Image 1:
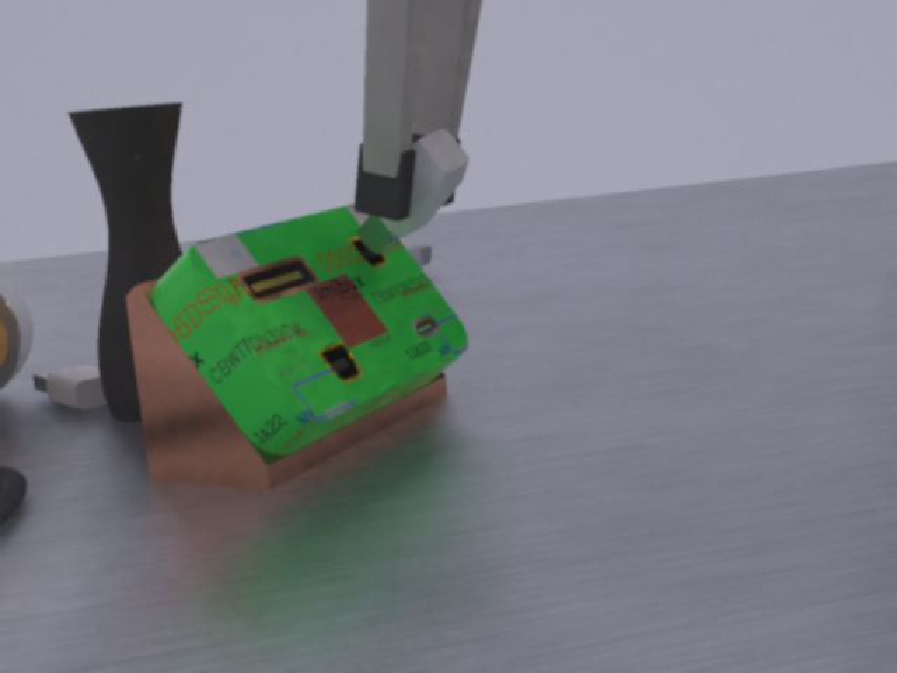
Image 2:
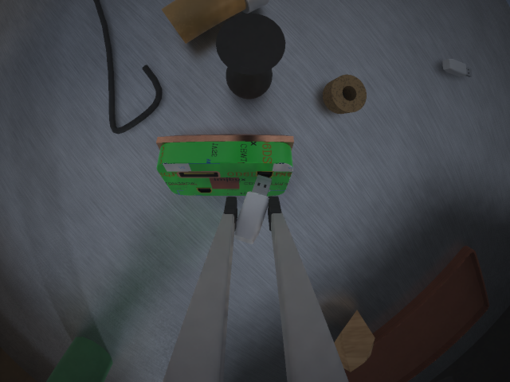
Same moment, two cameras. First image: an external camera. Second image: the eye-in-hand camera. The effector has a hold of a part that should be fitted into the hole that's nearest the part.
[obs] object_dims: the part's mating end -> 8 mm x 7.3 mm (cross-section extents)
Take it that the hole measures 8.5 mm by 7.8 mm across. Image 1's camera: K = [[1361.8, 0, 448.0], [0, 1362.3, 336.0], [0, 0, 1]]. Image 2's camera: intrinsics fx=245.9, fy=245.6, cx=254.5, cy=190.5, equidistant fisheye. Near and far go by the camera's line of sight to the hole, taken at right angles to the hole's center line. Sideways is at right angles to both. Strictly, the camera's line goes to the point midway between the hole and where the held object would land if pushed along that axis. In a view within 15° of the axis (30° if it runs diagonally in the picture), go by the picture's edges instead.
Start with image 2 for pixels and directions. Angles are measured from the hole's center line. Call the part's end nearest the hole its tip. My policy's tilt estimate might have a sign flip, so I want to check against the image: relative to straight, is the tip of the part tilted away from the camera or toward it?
The tip is tilted away from the camera.
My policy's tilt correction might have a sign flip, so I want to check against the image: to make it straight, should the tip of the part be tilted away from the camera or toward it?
The tip should be tilted toward the camera.
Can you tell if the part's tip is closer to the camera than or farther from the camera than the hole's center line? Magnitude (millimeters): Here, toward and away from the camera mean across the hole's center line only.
1.0 mm closer
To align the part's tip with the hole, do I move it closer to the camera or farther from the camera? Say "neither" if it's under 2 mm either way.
neither
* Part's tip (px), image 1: (375, 239)
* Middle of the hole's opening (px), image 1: (369, 251)
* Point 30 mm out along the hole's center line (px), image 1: (451, 172)
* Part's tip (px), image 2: (264, 179)
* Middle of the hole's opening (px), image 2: (264, 174)
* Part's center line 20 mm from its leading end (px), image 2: (253, 211)
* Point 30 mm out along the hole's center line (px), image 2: (265, 226)
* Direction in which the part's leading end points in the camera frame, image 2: [0.31, -0.86, 0.40]
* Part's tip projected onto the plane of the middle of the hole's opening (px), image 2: (264, 174)
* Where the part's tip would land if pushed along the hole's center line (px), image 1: (367, 247)
